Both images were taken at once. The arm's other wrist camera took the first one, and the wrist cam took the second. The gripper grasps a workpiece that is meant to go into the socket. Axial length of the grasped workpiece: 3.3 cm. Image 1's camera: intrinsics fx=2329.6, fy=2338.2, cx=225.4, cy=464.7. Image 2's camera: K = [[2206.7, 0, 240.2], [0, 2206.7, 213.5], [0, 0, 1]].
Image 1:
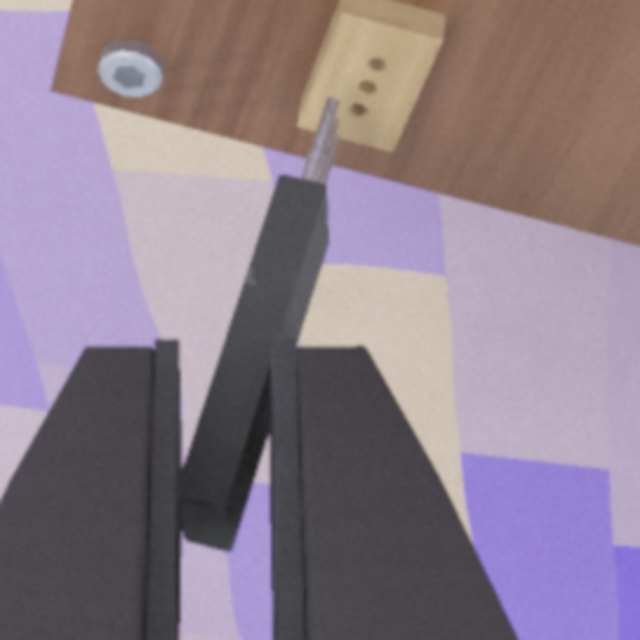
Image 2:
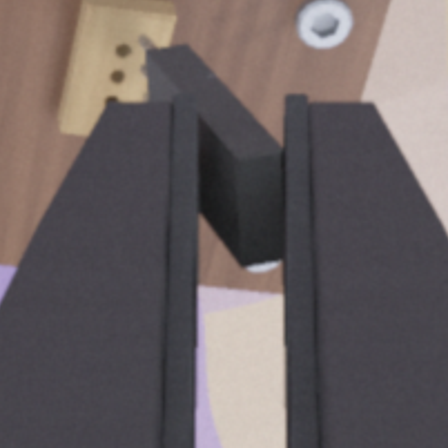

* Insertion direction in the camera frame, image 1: [0.14, -0.82, 0.55]
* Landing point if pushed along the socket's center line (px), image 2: (143, 58)
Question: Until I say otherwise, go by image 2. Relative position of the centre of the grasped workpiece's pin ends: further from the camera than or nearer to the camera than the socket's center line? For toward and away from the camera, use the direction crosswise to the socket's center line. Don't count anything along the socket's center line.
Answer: Nearer
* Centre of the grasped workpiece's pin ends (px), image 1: (333, 119)
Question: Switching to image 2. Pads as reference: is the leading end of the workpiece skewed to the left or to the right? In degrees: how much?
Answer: 17° left
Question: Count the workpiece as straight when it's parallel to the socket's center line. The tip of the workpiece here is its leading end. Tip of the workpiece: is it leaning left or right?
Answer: Left.
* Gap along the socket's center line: 0.17 cm
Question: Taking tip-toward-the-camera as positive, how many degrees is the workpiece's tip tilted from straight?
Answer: -11 degrees
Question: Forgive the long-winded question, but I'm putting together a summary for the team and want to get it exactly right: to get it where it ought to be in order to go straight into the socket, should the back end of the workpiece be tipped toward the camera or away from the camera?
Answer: Away
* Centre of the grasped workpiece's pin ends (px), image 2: (145, 68)
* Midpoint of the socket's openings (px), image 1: (367, 88)
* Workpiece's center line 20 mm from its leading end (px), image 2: (212, 149)
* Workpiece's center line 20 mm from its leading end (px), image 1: (255, 361)
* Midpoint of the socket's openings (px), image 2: (117, 77)
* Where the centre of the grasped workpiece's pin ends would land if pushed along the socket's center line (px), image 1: (336, 101)
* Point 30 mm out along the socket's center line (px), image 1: (318, 426)
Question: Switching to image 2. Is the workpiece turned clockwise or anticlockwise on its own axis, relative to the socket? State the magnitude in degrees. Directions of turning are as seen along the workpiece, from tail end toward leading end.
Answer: 14° anticlockwise
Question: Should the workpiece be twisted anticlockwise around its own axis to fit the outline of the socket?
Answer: No
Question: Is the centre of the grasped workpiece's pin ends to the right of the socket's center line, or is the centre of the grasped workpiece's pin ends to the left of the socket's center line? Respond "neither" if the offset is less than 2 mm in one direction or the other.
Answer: Right
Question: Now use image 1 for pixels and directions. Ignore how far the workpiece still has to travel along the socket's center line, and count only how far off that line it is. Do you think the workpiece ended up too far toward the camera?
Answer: No
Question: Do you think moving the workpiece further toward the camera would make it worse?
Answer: No
